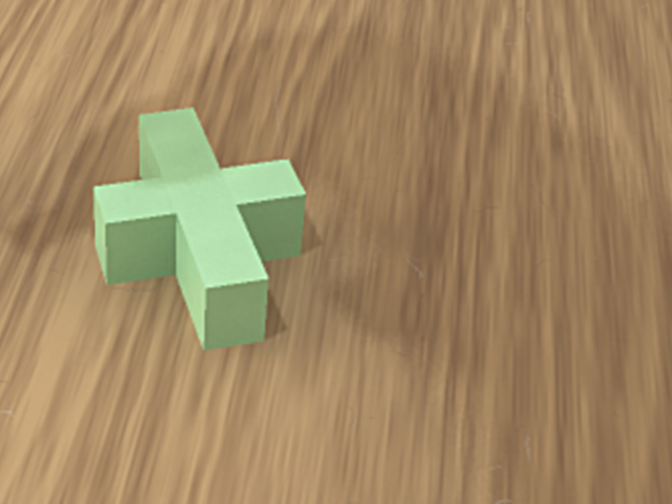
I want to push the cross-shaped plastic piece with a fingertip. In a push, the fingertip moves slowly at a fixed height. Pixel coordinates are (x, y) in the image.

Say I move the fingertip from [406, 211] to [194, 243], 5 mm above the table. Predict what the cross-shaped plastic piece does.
It slides along with almost no turn.
